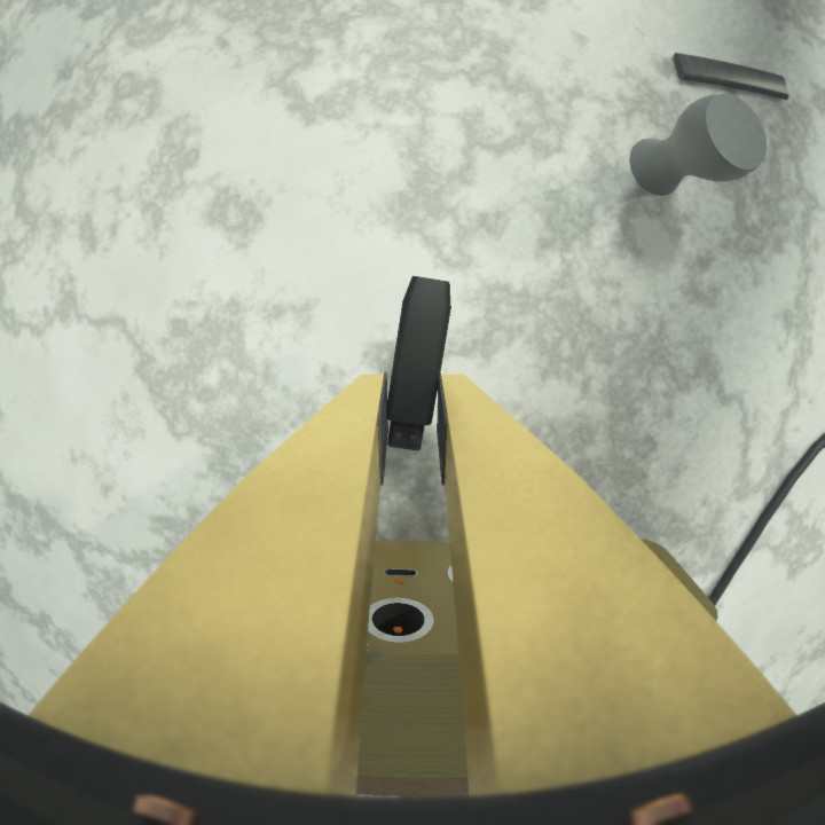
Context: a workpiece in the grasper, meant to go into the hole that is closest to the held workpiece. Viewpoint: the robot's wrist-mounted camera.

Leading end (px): (404, 447)
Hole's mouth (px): (400, 572)
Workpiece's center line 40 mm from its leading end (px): (430, 281)
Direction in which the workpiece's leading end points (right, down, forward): [-0.15, 0.96, 0.25]

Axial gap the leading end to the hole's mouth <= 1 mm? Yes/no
No
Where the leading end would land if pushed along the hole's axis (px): (400, 574)

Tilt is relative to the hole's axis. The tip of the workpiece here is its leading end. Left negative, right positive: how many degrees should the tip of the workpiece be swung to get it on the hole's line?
7°

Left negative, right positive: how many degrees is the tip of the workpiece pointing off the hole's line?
-7°
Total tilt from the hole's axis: 7°
